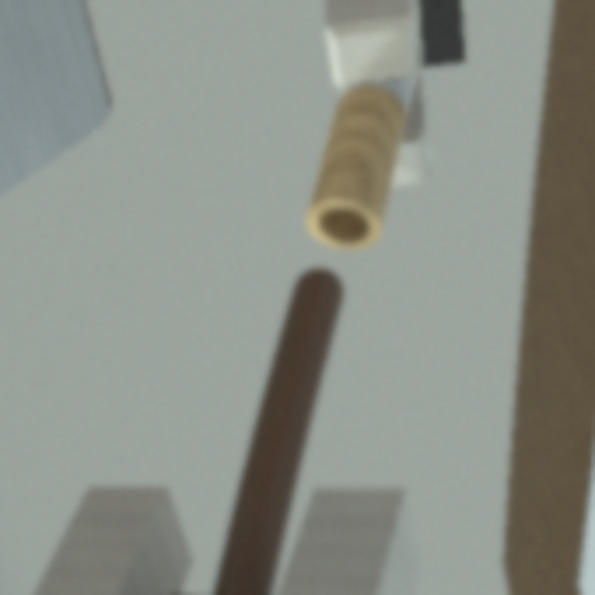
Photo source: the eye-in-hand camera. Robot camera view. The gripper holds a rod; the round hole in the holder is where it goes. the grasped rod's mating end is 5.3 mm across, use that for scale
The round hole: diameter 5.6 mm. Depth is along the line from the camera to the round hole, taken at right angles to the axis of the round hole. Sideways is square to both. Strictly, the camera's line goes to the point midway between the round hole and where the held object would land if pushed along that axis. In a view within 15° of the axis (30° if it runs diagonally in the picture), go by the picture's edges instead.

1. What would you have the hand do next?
Swing the rod's tail end 3° right, pivoting on its tip. Shift the rod 1 mm right and 1 mm to the near side. Then slide it straight in.
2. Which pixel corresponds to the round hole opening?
[343, 225]
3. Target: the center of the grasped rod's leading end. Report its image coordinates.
[324, 273]
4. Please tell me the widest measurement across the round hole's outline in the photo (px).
53 px
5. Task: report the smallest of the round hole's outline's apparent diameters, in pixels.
34 px
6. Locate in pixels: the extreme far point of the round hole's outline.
[340, 242]
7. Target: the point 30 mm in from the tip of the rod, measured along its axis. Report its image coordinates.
[253, 545]
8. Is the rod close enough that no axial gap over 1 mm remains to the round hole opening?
No
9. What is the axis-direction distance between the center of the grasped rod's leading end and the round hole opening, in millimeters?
6 mm
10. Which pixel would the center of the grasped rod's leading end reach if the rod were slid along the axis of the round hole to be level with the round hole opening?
[334, 229]
